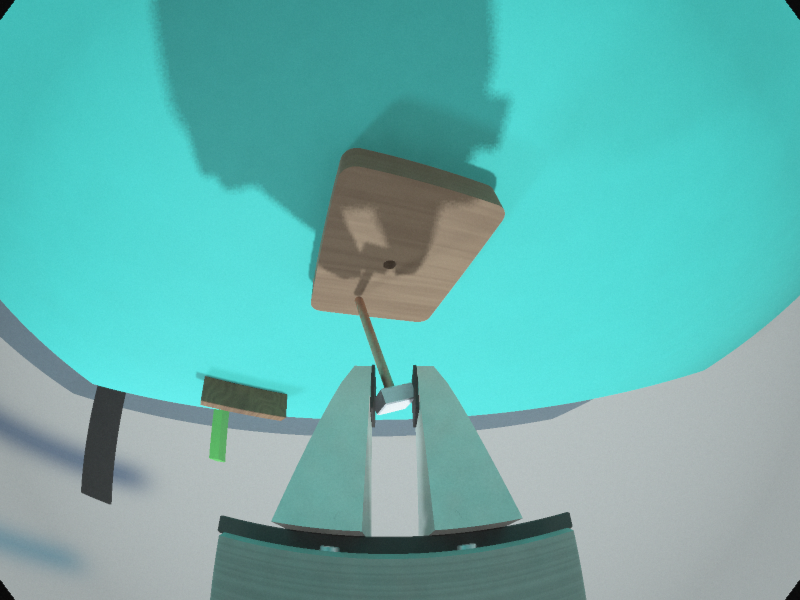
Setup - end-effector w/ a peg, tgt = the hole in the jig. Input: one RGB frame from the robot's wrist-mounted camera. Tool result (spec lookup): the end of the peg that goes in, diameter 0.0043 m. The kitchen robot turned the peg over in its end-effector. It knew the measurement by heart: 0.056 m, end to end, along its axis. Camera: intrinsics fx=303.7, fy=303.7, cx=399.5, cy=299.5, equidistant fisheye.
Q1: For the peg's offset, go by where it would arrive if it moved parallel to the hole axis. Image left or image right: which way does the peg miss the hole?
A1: Image left
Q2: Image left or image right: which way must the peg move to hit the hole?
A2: Image right
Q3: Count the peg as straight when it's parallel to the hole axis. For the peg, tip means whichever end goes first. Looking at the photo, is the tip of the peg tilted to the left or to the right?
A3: To the left.
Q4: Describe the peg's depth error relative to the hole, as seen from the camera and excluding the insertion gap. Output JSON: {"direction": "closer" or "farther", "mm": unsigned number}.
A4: {"direction": "farther", "mm": 21}
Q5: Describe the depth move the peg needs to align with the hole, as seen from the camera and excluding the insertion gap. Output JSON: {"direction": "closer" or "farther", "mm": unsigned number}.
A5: {"direction": "closer", "mm": 21}
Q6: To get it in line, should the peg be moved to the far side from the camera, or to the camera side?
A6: To the camera side, 21 mm.
